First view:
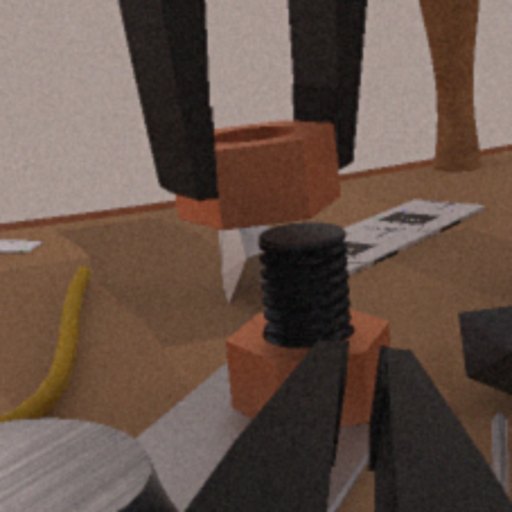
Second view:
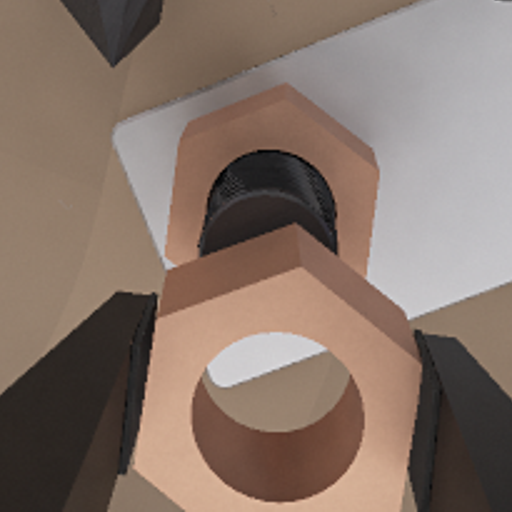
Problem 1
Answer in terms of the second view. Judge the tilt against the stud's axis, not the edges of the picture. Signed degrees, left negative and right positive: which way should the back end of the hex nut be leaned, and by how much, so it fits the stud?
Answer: -2.3°

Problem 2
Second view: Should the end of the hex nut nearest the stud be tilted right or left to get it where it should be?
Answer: right

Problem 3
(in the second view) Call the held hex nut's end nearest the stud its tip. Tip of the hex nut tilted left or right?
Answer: Left

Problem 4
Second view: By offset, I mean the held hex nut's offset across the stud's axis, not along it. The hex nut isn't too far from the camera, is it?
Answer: Yes, it is.

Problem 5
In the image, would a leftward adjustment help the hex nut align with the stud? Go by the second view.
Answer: Yes

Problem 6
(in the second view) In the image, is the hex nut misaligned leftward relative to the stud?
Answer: No
